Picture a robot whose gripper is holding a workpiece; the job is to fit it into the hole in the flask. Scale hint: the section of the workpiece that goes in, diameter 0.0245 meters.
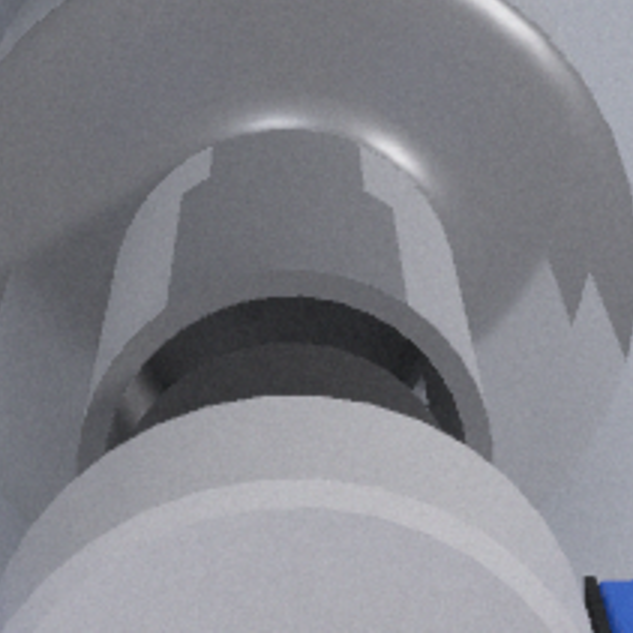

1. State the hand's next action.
It's lined up and straight, so guide it straight in.
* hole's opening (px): (286, 471)
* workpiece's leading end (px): (286, 512)
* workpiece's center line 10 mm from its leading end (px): (287, 589)
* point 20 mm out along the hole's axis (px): (287, 624)
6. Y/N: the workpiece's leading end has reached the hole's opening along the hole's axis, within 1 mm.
no
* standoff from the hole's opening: 5.8 mm
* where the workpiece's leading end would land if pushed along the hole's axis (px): (286, 472)
